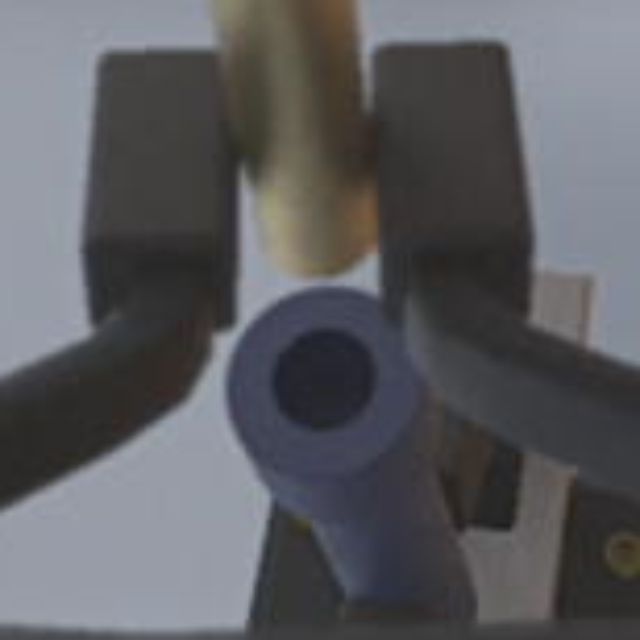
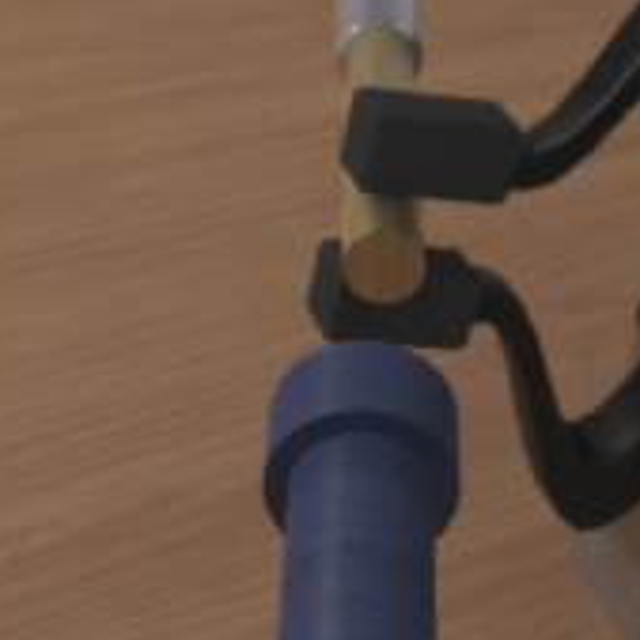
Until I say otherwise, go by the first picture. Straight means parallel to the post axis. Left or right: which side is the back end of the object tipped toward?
Right

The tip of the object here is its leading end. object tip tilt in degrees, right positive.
-5

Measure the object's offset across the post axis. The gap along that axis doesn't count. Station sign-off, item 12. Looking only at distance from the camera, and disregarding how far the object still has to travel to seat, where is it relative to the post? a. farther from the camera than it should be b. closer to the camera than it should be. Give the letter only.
a

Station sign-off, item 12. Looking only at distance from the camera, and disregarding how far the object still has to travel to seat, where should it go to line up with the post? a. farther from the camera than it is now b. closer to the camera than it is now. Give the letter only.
b

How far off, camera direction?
2.6 mm too far from the camera.

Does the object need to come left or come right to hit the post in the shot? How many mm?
Right, 1.4 mm

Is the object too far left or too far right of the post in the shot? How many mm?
Left, 1.4 mm

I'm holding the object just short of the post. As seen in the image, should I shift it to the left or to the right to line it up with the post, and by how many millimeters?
To the right, 1.4 mm
